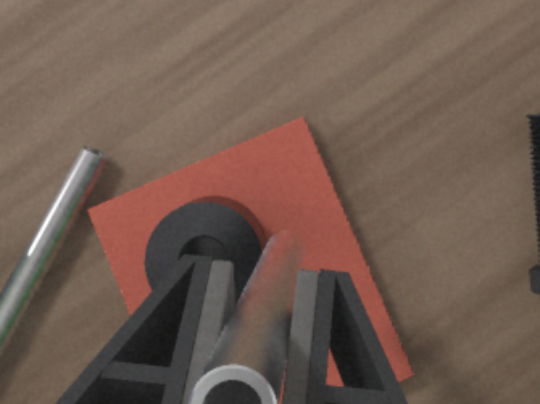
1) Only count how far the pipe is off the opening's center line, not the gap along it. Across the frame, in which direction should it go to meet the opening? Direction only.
left
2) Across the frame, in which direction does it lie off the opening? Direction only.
right
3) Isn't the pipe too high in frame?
Yes
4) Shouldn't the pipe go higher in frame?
No
